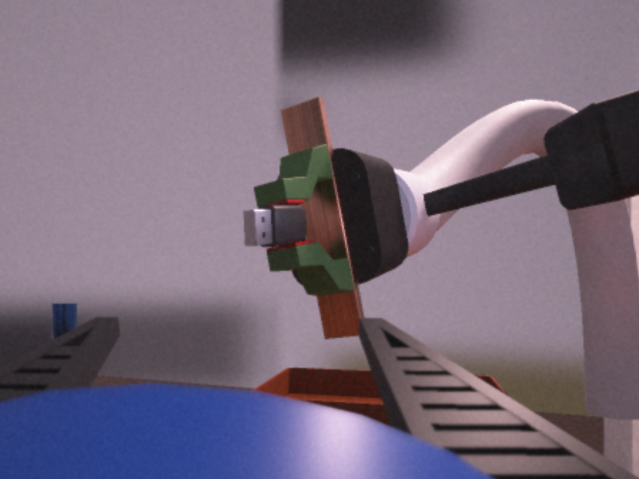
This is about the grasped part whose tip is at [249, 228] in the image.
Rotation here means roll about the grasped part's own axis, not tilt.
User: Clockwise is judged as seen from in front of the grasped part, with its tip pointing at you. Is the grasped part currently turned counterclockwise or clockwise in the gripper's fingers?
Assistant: Clockwise
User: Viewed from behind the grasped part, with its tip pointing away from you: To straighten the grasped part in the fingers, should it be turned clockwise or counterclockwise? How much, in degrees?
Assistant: 10° clockwise
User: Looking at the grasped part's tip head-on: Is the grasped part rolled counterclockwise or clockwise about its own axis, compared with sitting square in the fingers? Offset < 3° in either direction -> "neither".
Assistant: Clockwise
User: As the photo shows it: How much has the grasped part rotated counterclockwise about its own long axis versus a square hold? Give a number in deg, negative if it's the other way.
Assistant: -10
